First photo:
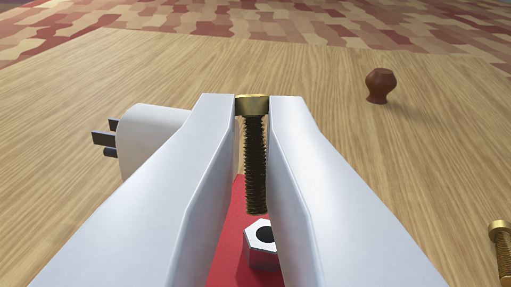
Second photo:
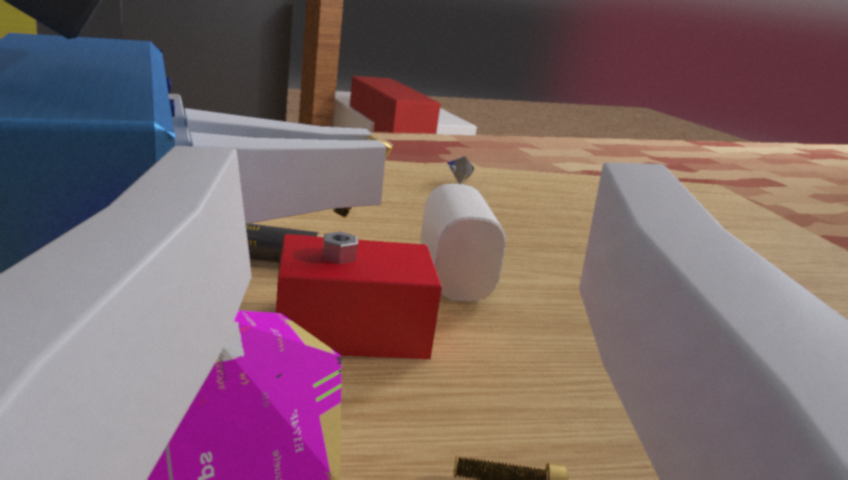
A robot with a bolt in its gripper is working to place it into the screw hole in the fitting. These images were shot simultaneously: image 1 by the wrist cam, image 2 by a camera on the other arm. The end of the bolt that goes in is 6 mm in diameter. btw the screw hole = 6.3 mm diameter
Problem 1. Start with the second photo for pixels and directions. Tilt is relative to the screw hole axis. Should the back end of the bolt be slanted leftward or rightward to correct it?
It should be slanted leftward.

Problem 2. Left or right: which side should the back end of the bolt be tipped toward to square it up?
Left

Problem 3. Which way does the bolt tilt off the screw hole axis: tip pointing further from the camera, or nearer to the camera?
nearer

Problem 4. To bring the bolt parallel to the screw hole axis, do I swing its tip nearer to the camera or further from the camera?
further

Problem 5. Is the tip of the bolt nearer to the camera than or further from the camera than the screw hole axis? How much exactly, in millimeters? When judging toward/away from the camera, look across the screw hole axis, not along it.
further, 2.8 mm

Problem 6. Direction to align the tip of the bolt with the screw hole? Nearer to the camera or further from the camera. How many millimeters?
nearer, 2.8 mm

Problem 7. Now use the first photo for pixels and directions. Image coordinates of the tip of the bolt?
(257, 212)

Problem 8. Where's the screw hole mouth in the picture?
(267, 234)

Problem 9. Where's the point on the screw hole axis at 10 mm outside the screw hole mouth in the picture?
(269, 204)

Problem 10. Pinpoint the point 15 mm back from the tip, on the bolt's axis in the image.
(254, 153)

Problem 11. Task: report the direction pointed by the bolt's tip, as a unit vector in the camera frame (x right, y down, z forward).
[0.04, 1.00, 0.07]

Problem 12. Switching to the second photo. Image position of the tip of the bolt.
(339, 214)

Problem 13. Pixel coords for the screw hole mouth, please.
(340, 237)

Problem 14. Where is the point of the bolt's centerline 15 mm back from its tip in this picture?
(360, 177)

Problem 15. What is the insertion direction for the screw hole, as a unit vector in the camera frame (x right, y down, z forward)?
[-0.13, 0.92, 0.36]

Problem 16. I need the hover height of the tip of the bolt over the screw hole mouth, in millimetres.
7.5 mm

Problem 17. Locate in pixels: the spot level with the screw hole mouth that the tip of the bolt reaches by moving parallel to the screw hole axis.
(337, 234)

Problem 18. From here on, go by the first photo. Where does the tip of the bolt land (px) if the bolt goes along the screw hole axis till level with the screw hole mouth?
(256, 234)
